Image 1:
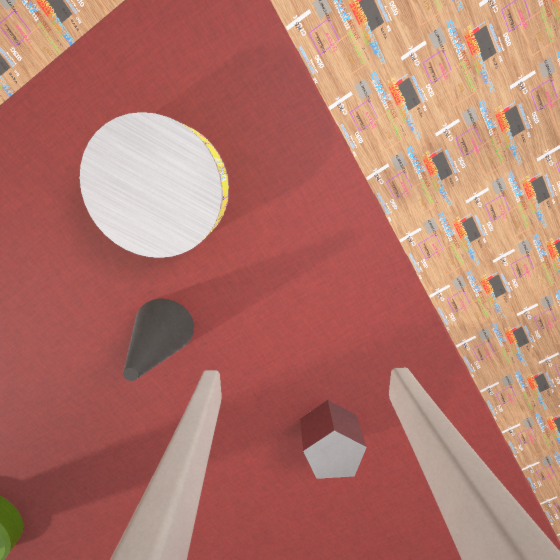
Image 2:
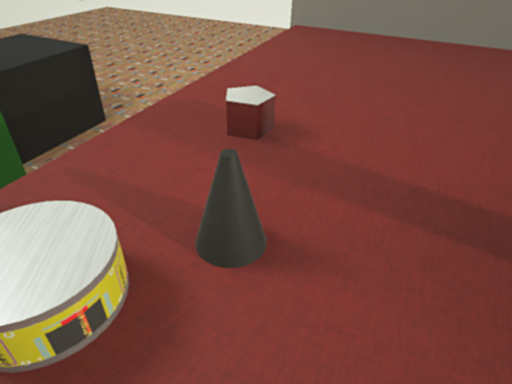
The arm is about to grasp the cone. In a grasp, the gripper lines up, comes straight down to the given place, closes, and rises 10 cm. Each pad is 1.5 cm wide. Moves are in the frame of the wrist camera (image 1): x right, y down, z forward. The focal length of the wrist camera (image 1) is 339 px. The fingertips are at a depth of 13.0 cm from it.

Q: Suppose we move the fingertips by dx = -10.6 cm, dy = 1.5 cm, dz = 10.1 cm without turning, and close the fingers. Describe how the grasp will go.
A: It's held firmly, and lifts cleanly.

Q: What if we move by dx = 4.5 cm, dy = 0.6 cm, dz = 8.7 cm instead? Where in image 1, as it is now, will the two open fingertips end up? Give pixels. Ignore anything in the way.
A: (314, 352) and (415, 351)

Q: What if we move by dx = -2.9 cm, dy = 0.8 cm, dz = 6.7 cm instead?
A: (190, 362) and (302, 361)
